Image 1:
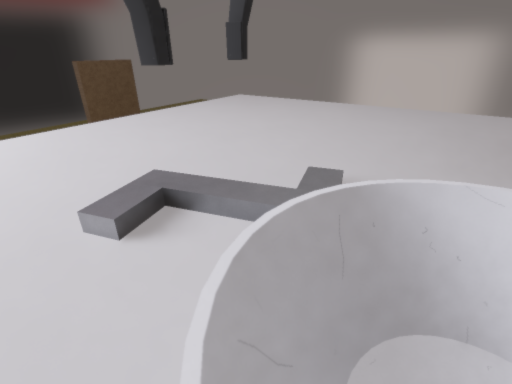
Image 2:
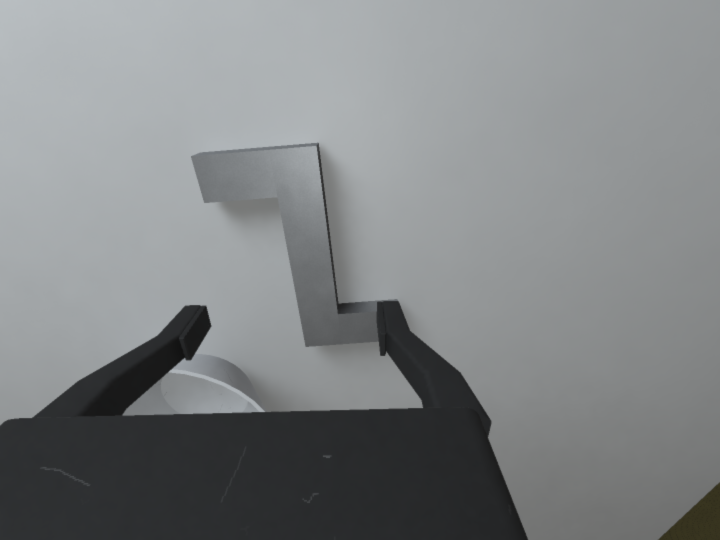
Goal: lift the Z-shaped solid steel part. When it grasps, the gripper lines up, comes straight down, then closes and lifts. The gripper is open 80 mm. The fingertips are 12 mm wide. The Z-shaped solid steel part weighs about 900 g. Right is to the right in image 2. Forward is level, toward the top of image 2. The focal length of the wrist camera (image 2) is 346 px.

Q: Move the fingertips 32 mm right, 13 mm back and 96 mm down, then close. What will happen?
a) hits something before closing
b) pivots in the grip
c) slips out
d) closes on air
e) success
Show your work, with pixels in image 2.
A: Open fingertips: [303, 255] and [410, 253]
Their height above the table: 5 mm
Way in: a finger hits the Z-shaped solid steel part at [299, 268].
Answer: a

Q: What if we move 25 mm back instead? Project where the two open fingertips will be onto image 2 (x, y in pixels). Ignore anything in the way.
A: [219, 356] and [375, 352]

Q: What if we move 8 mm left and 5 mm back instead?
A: [195, 324] and [360, 320]

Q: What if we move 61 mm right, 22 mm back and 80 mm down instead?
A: [342, 276] and [454, 273]

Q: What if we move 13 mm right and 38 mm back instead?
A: [248, 374] and [399, 370]

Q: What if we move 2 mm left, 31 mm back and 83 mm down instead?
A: [257, 286] and [366, 283]

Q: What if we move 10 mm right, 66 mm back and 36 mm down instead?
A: [263, 367] and [385, 365]

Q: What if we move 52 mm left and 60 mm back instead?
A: [136, 405] and [281, 402]

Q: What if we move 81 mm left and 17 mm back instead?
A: [52, 345] and [214, 342]
